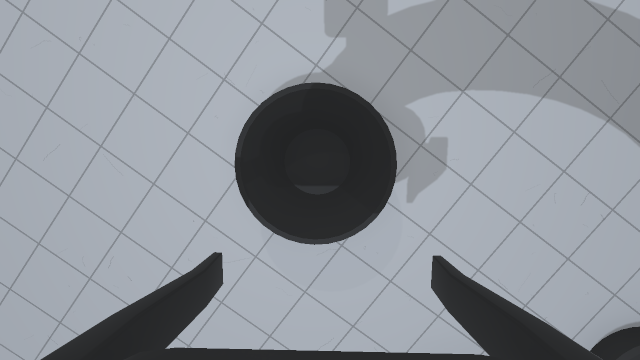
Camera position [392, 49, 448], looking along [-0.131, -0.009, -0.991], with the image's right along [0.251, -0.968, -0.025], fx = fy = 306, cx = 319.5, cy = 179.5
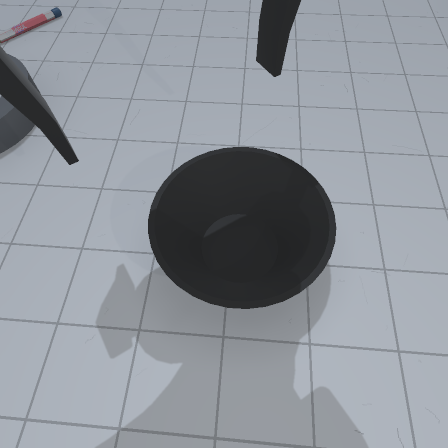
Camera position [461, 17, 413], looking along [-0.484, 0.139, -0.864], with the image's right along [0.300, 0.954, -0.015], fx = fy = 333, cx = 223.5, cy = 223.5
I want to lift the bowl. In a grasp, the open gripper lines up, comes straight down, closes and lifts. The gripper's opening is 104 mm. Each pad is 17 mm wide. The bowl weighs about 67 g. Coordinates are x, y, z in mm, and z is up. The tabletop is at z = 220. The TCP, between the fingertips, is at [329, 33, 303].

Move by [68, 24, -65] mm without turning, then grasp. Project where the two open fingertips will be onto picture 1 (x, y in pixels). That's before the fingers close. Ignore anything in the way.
[242, 128] and [395, 129]

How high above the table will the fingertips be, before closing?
18 mm

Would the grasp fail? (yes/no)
no

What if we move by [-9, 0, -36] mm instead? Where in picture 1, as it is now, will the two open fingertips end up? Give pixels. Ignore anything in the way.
[239, 257] and [407, 260]

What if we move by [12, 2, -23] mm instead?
[237, 231] and [420, 233]

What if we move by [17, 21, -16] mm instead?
[201, 218] and [392, 221]
